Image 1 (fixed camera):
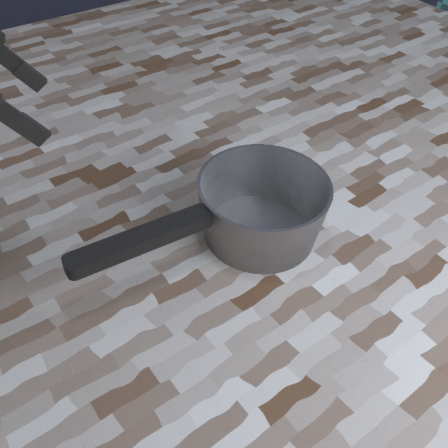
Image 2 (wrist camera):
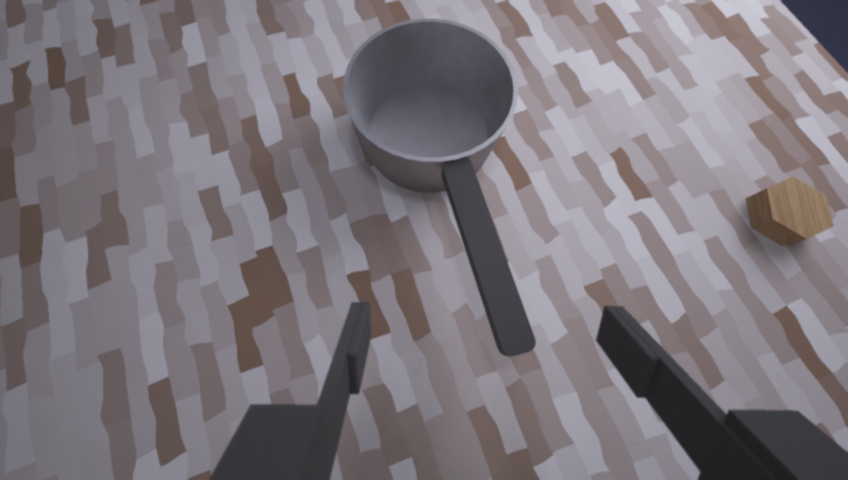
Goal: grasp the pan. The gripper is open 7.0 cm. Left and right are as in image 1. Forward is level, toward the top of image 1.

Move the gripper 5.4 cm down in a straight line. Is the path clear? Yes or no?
Yes
